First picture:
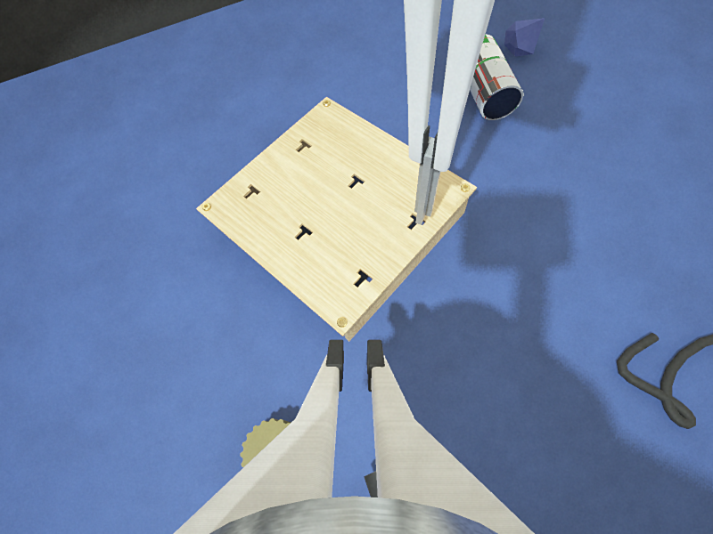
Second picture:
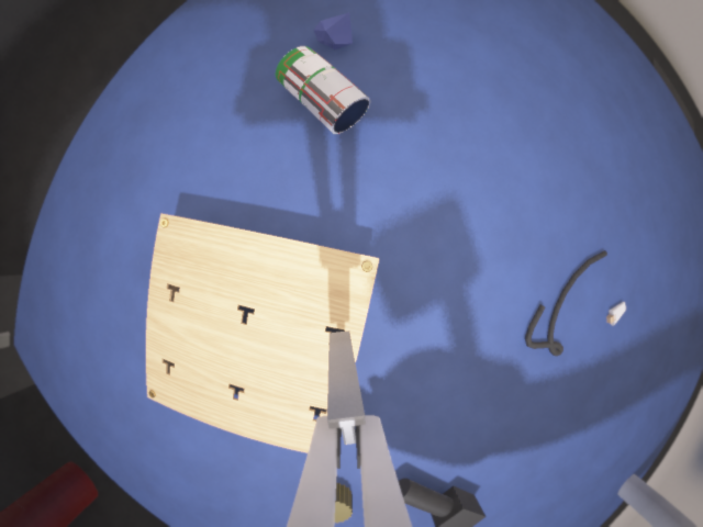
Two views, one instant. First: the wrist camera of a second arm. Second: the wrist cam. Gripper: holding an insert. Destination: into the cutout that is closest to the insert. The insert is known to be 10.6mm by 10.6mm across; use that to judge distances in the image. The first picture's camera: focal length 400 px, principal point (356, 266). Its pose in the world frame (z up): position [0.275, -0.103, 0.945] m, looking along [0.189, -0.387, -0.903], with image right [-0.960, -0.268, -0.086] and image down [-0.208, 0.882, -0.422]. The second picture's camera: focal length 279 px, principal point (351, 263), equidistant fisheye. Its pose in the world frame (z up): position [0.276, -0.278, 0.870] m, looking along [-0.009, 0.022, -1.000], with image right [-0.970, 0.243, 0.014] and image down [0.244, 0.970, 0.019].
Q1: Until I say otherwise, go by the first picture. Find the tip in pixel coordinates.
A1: (421, 217)
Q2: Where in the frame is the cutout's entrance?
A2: (414, 222)
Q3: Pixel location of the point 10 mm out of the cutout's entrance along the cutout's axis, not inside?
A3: (414, 214)
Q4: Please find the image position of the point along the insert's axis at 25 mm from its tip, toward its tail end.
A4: (424, 197)
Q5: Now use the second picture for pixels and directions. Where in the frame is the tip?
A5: (340, 340)
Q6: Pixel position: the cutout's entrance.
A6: (333, 337)
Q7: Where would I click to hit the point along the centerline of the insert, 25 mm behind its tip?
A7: (342, 362)
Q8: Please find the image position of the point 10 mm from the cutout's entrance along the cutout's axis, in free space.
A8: (332, 342)
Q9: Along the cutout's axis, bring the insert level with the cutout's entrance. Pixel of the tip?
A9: (341, 336)
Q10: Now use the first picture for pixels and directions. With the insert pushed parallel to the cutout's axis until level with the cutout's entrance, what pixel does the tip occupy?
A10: (420, 224)
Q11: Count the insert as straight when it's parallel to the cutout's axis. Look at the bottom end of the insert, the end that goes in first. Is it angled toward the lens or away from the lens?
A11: away
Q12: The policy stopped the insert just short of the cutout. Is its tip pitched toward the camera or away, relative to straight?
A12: Its tip is pitched away from the camera.
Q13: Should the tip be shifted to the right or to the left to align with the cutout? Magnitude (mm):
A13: 4 mm left
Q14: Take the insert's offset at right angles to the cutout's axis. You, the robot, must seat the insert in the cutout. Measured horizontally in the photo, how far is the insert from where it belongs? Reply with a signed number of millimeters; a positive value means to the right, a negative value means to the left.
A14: +4 mm
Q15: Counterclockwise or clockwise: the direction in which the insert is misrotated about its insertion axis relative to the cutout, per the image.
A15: counterclockwise
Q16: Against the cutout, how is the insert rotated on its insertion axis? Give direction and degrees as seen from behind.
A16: Anticlockwise 19°
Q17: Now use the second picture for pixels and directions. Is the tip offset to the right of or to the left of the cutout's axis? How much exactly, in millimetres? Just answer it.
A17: 4 mm right
